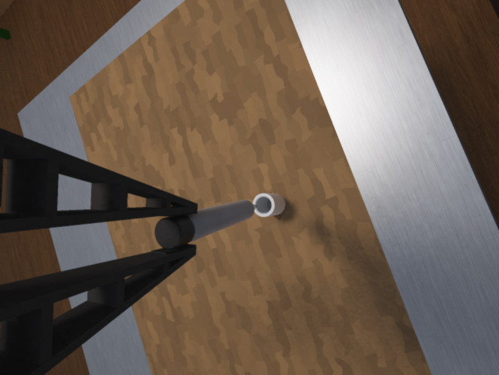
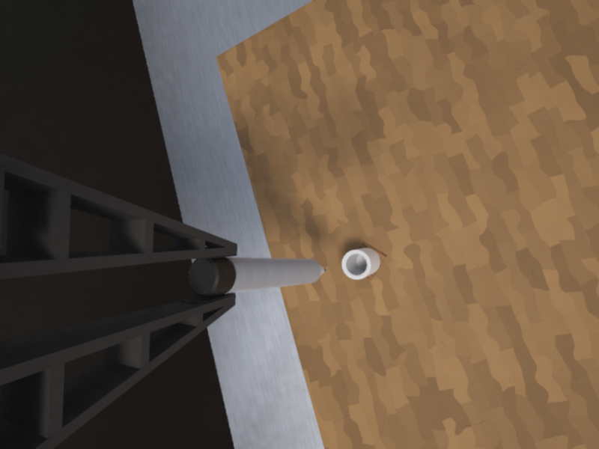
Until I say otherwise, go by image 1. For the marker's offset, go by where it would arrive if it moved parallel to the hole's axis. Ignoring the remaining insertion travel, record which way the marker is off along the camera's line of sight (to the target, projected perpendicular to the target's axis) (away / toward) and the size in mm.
Toward, 11 mm
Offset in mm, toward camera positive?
11 mm
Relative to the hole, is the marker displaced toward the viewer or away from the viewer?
Toward the viewer
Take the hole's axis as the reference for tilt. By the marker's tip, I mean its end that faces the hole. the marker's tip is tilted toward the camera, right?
no
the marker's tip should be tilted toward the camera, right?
yes
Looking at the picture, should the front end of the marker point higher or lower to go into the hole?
lower
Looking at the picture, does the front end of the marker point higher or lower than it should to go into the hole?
higher
